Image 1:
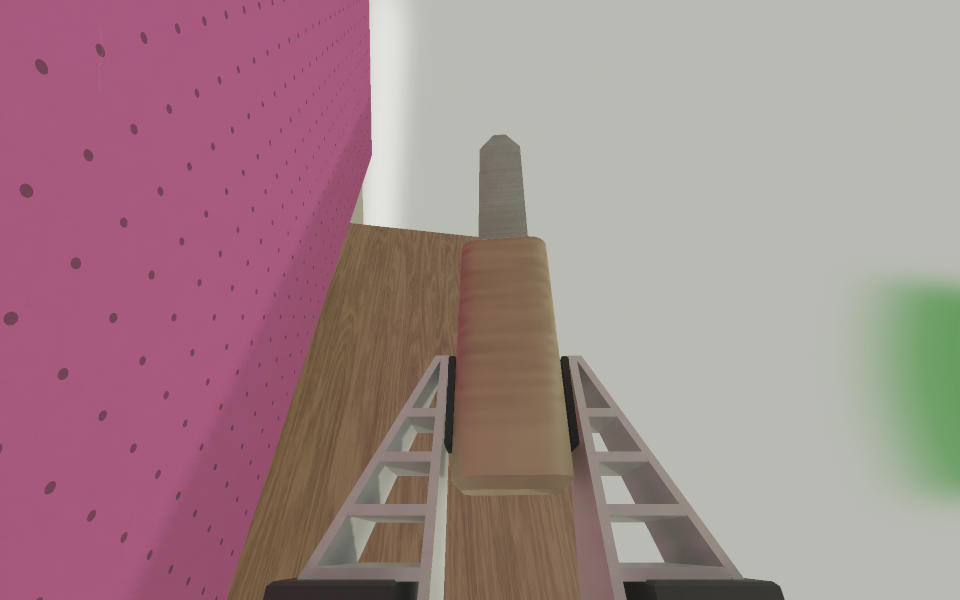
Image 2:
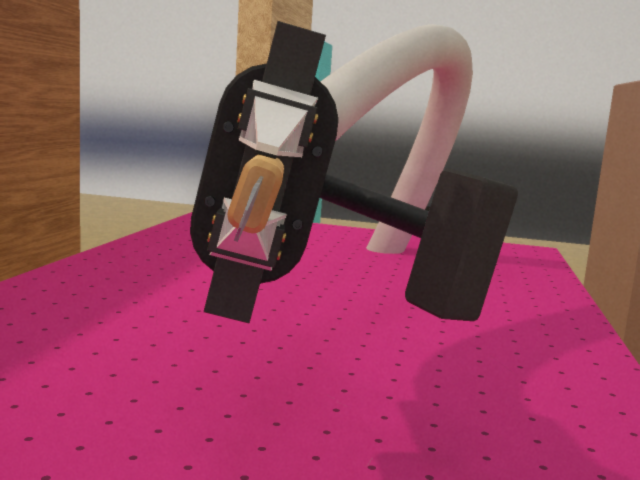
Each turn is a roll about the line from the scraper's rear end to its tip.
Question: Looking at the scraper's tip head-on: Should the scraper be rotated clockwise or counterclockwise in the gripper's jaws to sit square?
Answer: counterclockwise
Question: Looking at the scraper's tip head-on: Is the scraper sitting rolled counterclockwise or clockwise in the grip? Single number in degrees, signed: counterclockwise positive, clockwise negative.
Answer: -5
